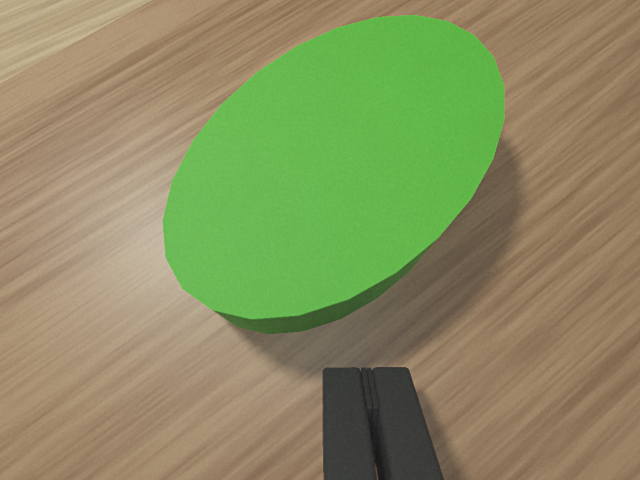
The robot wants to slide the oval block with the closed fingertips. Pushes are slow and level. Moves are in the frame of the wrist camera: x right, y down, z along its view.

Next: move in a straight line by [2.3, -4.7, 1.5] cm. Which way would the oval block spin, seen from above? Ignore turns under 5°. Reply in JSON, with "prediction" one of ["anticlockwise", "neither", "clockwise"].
{"prediction": "anticlockwise"}

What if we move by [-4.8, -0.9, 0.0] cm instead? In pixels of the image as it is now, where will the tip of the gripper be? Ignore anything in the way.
[207, 364]

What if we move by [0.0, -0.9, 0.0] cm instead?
[364, 366]
